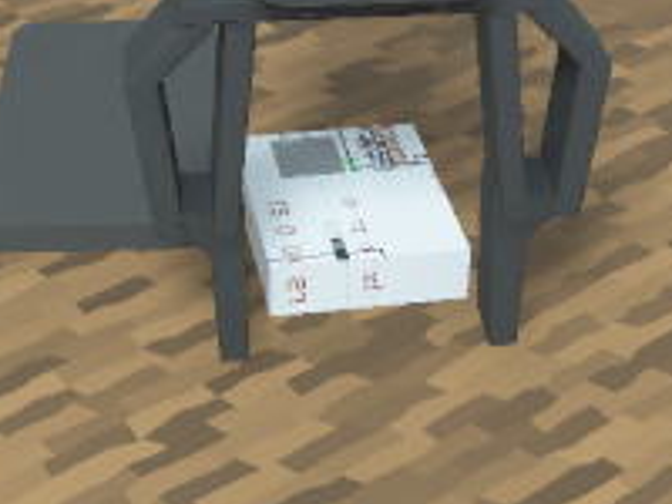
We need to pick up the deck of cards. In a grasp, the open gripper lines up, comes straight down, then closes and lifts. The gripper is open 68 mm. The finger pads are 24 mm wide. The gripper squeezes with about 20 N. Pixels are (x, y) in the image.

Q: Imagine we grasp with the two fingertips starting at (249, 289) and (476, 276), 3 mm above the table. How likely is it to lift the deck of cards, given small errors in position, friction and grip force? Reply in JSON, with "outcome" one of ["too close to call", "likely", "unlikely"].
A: {"outcome": "likely"}
